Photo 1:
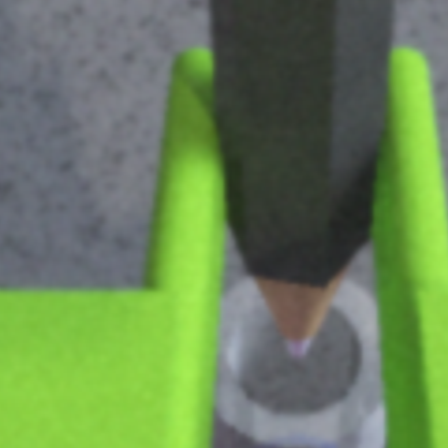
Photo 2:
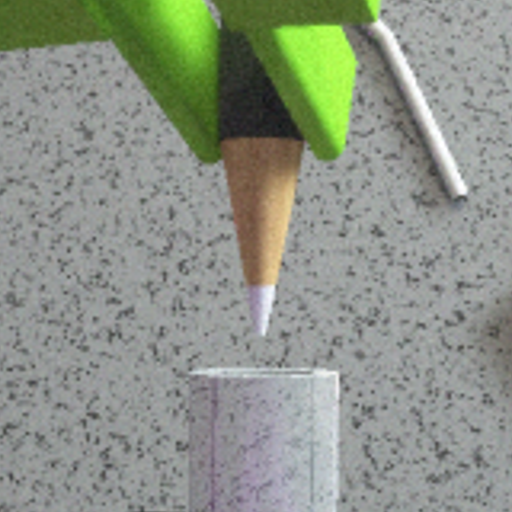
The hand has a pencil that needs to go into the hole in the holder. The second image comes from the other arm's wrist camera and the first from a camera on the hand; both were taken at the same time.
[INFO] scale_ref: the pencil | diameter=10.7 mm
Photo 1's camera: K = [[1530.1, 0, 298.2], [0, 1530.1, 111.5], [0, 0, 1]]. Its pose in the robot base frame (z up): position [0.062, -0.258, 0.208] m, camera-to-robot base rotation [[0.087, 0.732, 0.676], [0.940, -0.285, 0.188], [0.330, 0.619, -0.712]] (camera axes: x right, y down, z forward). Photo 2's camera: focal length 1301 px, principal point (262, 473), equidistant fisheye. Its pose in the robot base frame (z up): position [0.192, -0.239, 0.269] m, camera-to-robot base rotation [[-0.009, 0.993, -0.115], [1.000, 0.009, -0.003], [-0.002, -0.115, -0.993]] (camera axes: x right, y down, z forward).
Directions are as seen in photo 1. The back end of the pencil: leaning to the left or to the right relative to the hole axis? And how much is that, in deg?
0°
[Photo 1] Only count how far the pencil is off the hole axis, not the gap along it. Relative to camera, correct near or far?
Far
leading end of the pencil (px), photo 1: (297, 351)
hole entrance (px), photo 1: (296, 354)
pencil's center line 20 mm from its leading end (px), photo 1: (298, 231)
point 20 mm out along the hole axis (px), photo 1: (295, 240)
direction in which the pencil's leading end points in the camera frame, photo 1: [0.00, 0.55, 0.83]
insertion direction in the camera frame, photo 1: [0.00, 0.55, 0.84]
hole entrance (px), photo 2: (263, 372)
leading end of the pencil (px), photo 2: (259, 334)
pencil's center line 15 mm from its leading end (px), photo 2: (261, 197)
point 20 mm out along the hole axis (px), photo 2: (265, 190)
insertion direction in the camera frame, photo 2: [-0.01, 0.99, 0.14]
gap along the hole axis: 4.2 mm
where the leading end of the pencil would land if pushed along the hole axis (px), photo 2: (259, 373)
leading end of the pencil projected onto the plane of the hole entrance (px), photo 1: (297, 372)
